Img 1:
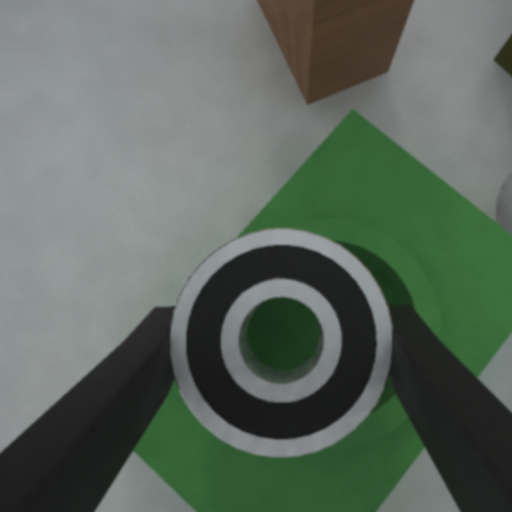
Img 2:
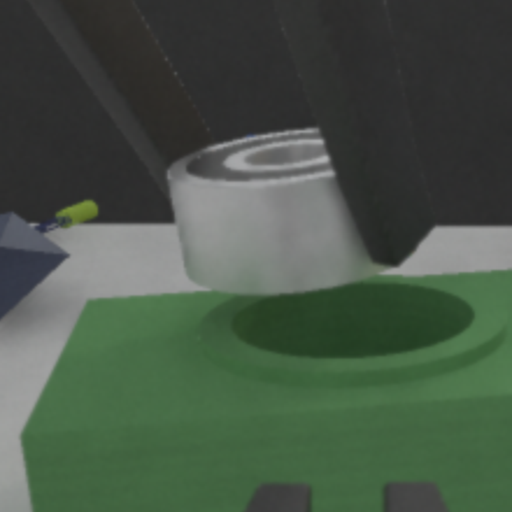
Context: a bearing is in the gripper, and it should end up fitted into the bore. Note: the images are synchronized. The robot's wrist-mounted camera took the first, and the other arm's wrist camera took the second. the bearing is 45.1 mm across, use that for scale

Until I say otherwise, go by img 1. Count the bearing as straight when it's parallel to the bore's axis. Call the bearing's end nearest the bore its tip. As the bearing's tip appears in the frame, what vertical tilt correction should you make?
Tip tilted down
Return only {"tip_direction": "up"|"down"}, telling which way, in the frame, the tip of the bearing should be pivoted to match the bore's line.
{"tip_direction": "down"}
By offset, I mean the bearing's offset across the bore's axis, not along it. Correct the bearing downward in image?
No
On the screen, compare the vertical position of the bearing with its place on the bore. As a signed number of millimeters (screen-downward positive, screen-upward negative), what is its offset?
+1 mm
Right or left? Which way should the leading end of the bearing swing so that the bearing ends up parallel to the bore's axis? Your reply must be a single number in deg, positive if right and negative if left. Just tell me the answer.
-1
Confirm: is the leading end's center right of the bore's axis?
No
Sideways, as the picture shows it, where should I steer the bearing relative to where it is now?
Further right
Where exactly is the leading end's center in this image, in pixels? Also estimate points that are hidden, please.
[283, 332]
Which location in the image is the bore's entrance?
[329, 328]
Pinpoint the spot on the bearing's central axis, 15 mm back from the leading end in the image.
[281, 338]
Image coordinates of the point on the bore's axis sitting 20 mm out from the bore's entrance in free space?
[335, 326]
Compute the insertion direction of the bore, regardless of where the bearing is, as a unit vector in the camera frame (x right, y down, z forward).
[-0.01, 0.21, 0.98]
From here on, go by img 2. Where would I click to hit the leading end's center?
[302, 252]
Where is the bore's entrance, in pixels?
[353, 316]
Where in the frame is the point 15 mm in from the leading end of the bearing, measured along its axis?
[292, 176]
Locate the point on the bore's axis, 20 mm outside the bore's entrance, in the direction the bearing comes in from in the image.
[348, 212]
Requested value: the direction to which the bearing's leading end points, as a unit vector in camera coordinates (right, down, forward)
[0.11, 0.92, 0.37]
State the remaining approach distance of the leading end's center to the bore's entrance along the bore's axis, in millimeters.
11 mm
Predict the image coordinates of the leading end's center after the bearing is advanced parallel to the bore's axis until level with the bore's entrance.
[306, 307]
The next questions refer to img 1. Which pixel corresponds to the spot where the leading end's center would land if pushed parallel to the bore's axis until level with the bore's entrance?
[284, 333]
